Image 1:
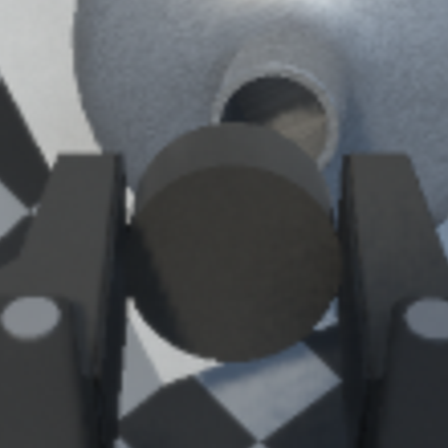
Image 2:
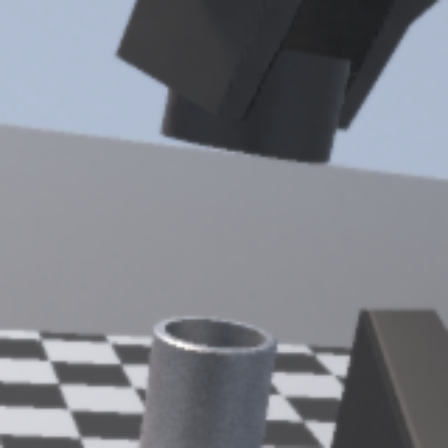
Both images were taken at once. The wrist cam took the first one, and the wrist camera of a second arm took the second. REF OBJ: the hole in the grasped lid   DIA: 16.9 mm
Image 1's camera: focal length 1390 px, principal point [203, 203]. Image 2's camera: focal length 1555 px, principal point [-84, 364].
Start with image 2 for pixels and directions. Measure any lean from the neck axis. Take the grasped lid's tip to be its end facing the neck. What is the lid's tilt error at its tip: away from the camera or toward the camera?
The tip is off by 6° toward the camera.
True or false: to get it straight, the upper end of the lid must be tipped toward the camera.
True
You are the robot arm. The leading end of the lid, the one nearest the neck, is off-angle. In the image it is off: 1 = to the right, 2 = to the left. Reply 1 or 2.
2
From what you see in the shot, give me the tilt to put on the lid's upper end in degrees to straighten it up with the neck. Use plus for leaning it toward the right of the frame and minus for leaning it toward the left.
-4°
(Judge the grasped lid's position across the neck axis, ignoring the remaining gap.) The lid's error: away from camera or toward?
Toward the camera.
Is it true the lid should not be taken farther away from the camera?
No
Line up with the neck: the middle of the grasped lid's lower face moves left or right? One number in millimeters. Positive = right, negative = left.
-0.5
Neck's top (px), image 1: [273, 128]
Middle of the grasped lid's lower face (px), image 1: [232, 216]
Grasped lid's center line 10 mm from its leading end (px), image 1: [232, 256]
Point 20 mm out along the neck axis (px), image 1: [255, 187]
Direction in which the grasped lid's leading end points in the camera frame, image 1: [0.02, -0.38, 0.92]
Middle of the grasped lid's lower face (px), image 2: [243, 148]
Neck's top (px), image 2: [215, 333]
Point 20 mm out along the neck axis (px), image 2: [235, 180]
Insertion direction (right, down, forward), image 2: [-0.07, 0.95, 0.31]
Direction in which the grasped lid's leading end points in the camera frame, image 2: [-0.16, 0.96, 0.22]
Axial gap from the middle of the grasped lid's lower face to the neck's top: 24.5 mm
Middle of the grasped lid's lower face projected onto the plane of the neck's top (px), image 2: [218, 338]
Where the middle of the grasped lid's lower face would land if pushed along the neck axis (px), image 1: [258, 140]
